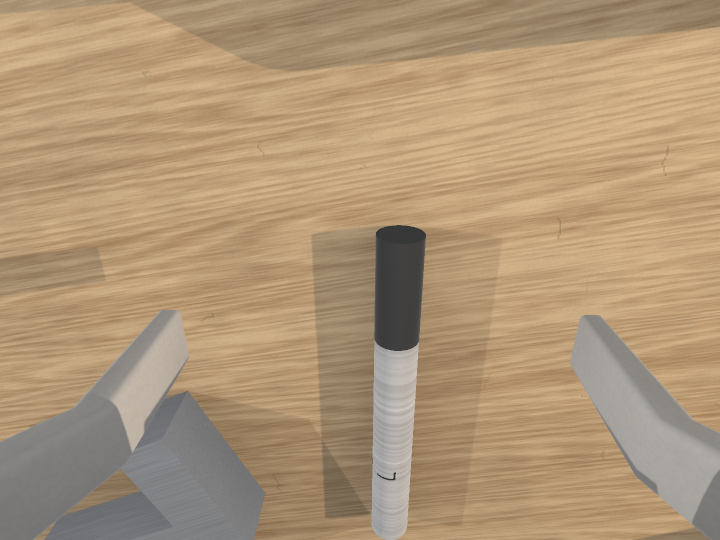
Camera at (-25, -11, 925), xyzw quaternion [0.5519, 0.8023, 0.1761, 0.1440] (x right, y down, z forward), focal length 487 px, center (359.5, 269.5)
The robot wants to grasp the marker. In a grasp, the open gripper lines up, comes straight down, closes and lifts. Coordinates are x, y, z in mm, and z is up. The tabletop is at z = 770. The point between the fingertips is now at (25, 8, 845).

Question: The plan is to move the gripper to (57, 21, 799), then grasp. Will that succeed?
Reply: No

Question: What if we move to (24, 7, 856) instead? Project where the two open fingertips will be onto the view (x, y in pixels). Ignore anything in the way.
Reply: (158, 362) and (597, 369)

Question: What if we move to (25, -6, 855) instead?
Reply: (86, 342) and (522, 348)
